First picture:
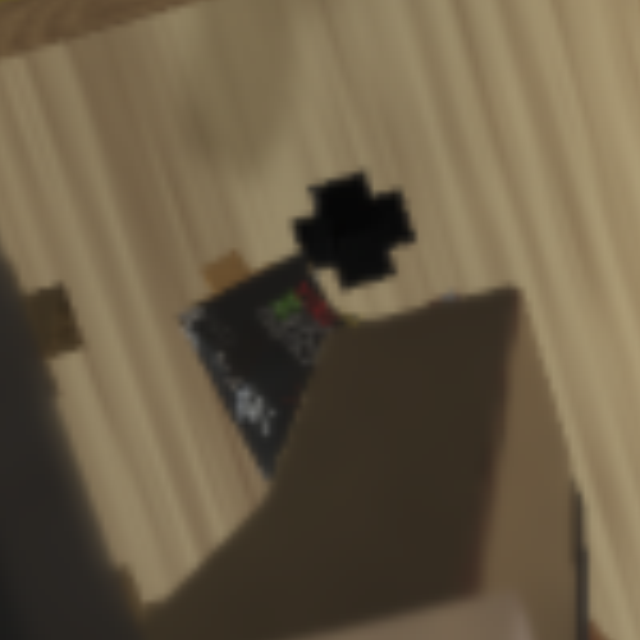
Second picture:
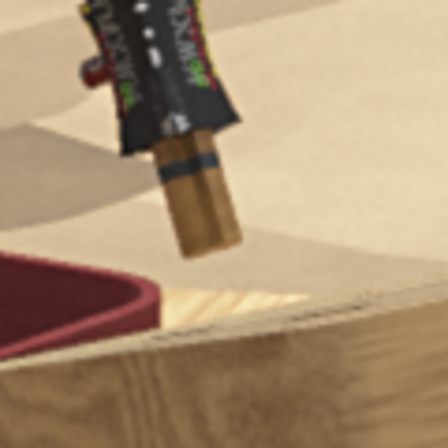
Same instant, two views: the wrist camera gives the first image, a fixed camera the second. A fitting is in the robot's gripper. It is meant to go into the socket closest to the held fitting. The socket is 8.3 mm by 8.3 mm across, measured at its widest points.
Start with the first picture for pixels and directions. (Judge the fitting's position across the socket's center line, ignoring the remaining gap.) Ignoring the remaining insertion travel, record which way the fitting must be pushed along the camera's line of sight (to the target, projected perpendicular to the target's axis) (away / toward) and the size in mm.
Toward, 1.3 mm
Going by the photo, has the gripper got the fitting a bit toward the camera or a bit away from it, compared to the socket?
A bit away from the camera, 1.3 mm.
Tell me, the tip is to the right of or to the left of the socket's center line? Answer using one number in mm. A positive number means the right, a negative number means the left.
-9.3
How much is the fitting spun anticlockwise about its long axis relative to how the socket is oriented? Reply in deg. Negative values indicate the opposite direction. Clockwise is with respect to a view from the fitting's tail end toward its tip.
9
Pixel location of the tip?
(237, 299)
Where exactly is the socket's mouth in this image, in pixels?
(353, 231)
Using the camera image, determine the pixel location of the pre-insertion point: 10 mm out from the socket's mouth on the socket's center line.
(361, 270)
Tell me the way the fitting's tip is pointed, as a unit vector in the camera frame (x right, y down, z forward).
[-0.32, -0.22, 0.92]
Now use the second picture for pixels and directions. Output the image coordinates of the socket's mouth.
(181, 333)
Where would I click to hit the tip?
(213, 249)
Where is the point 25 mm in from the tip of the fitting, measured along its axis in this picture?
(152, 41)
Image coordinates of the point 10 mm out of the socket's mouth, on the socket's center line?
(166, 248)
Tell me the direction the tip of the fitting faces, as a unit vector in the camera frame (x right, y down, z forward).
[0.27, 0.96, -0.05]
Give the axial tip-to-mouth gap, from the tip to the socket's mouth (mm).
9.0 mm
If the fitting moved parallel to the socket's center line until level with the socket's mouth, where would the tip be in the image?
(226, 327)
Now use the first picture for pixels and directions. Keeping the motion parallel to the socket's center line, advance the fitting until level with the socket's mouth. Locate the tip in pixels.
(235, 263)
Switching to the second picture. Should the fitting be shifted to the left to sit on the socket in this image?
Yes
